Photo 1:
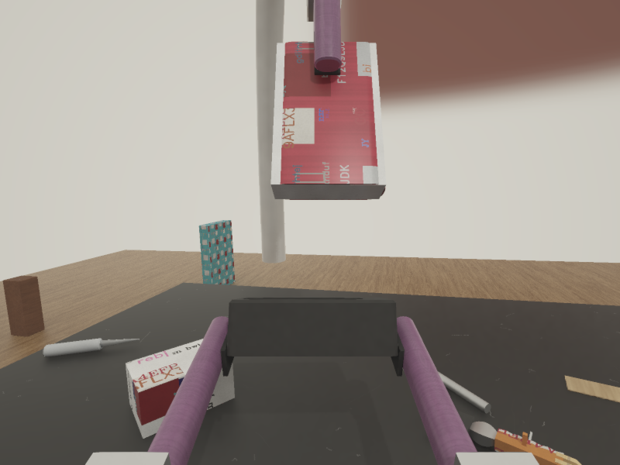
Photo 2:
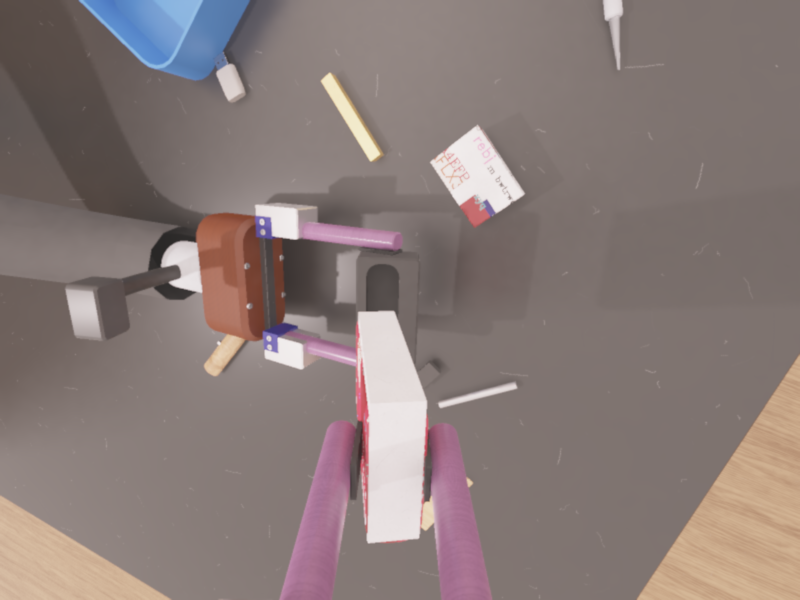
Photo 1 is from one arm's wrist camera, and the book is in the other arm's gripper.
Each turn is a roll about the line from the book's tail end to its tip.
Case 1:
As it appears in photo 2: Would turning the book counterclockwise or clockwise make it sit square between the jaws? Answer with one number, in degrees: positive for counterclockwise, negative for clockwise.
0
